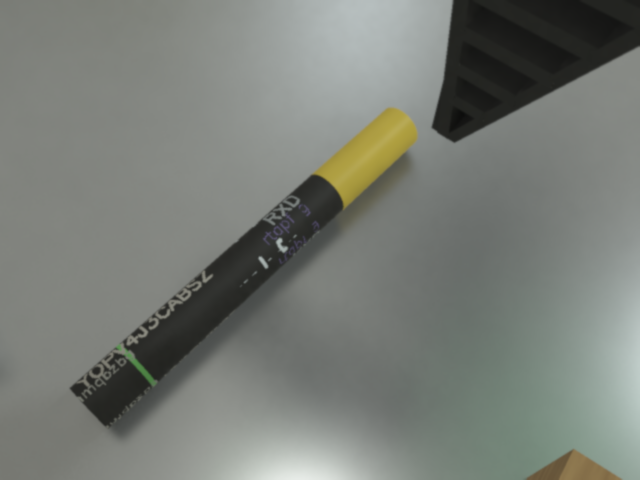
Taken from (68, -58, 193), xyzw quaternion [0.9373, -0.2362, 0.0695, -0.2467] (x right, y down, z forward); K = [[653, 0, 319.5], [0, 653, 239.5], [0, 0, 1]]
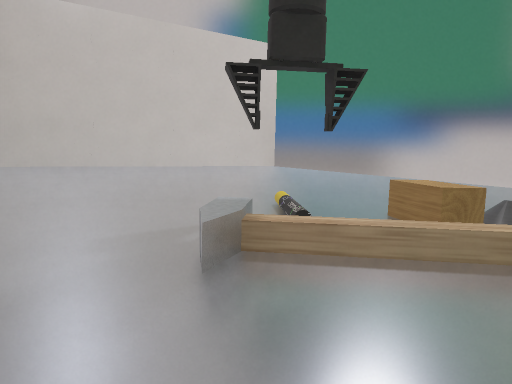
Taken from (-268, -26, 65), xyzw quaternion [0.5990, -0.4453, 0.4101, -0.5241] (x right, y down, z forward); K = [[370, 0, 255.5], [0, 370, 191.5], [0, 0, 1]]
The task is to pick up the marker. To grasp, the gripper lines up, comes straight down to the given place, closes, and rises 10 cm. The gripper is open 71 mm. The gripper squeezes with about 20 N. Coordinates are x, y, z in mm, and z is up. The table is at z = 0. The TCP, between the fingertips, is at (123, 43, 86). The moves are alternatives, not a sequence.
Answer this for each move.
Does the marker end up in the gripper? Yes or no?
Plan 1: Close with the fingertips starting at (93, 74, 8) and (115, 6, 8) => Yes
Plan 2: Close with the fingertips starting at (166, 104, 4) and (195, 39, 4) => No
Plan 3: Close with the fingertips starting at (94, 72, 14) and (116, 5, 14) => No
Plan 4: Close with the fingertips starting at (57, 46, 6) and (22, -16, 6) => No
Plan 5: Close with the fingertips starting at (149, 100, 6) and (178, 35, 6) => Yes
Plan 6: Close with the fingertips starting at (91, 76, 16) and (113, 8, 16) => No
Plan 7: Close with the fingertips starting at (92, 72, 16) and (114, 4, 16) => No
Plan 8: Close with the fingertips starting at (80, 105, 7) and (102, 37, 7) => No
